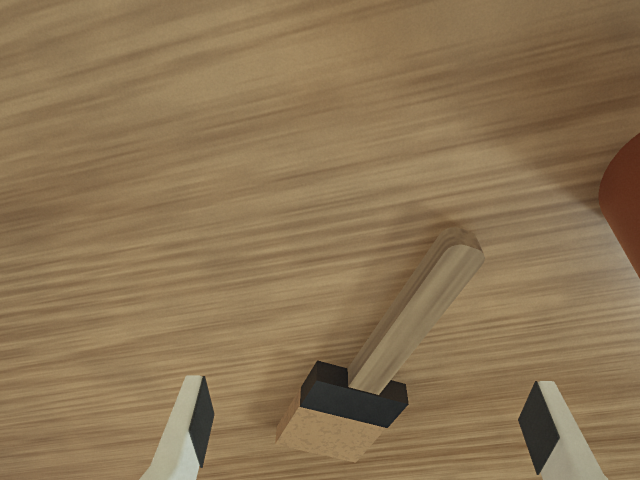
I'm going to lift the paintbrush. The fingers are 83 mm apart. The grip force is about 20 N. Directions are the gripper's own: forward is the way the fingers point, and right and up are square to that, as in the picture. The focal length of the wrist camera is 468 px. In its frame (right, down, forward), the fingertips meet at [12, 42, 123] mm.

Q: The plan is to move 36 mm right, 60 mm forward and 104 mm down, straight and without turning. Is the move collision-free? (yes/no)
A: yes

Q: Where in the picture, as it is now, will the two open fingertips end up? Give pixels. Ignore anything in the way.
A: [337, 416] and [505, 419]
